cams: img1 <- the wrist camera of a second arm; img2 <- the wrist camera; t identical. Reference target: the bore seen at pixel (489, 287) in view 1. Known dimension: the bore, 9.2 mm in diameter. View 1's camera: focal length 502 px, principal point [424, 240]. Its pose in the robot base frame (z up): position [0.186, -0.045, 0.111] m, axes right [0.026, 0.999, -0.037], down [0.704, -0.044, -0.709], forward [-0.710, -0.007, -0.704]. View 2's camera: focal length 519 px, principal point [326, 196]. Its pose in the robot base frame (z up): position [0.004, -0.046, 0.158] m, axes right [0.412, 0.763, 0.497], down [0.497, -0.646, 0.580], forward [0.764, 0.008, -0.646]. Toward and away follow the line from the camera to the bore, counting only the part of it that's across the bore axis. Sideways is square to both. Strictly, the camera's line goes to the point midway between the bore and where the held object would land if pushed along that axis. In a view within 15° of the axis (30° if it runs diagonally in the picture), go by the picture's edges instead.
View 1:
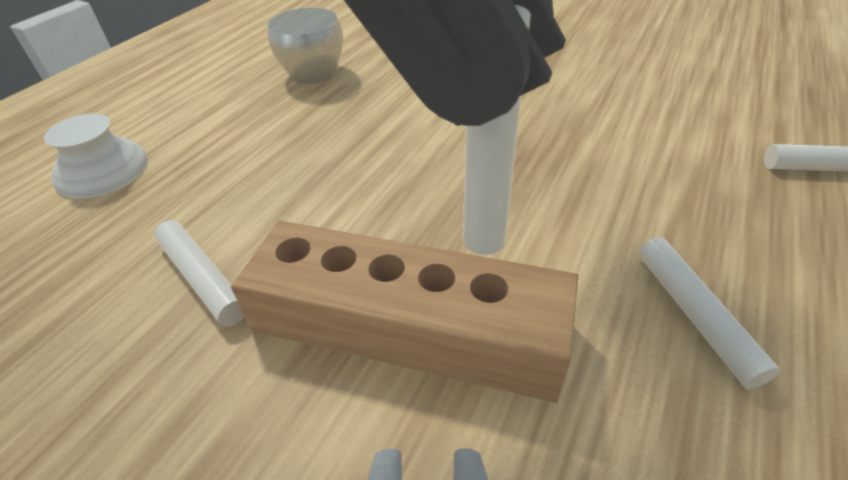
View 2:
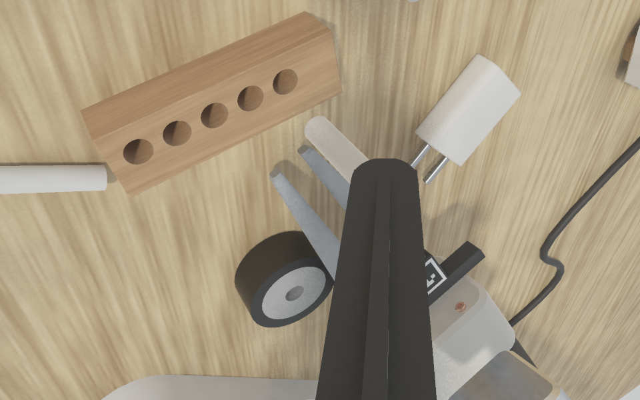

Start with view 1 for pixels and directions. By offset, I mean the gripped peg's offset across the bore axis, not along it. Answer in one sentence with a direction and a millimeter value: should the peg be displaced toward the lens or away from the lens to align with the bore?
It should be displaced 5.3 mm away from the lens.
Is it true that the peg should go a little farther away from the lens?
Yes
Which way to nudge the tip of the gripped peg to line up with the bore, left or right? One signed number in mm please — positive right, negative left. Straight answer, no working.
1.9
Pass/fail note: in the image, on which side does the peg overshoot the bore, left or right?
Left
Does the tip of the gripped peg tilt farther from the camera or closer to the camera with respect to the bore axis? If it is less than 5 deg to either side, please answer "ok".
ok
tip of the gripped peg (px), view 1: [484, 239]
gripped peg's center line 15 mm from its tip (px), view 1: [488, 180]
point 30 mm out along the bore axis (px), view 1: [497, 189]
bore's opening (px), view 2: [285, 82]
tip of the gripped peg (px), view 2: [316, 128]
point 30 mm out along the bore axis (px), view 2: [331, 127]
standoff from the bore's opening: 21.1 mm
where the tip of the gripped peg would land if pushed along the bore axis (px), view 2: [285, 97]
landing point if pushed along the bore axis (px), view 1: [479, 304]
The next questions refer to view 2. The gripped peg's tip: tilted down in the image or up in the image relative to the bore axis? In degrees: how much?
0 deg
